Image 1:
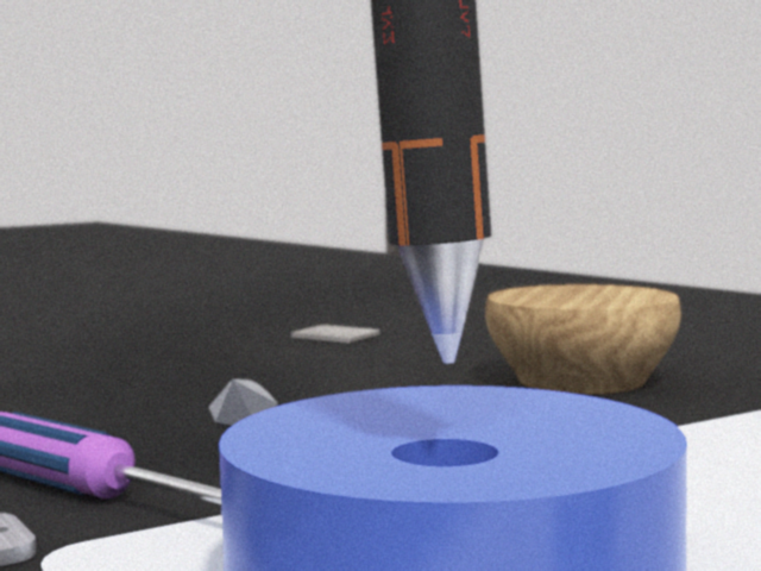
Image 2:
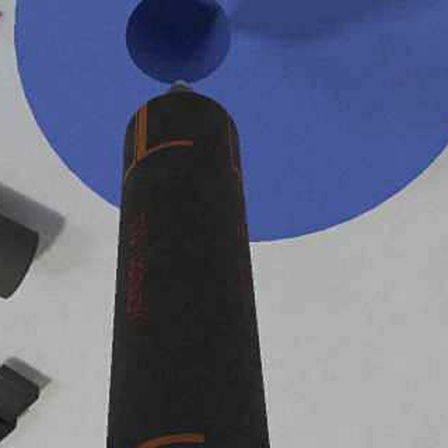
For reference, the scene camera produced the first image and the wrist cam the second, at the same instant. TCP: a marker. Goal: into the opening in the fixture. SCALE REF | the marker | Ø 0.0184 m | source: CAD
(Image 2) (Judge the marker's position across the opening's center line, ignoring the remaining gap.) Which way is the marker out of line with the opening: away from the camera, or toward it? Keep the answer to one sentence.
It is out of line away from the camera.
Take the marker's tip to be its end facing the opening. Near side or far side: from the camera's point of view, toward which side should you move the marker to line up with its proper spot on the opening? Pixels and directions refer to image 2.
Near side
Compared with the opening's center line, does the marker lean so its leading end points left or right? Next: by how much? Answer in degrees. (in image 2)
0°
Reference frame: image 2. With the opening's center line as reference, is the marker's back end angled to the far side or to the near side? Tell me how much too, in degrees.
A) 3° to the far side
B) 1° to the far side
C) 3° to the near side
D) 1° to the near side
C
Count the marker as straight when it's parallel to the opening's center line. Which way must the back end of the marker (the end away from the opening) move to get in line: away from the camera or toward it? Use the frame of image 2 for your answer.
Away from the camera
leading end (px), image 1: (449, 362)
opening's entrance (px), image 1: (444, 452)
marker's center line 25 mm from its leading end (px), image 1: (439, 223)
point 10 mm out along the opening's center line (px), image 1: (444, 397)
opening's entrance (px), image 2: (178, 37)
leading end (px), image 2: (180, 84)
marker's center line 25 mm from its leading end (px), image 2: (181, 152)
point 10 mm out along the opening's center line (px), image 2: (178, 62)
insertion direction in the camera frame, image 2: [0.00, -0.63, 0.77]
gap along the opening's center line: 16 mm
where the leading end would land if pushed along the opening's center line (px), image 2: (179, 42)
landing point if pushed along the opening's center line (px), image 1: (450, 451)
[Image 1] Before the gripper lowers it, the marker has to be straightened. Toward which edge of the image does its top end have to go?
Right
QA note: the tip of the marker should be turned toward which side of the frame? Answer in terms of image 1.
Left
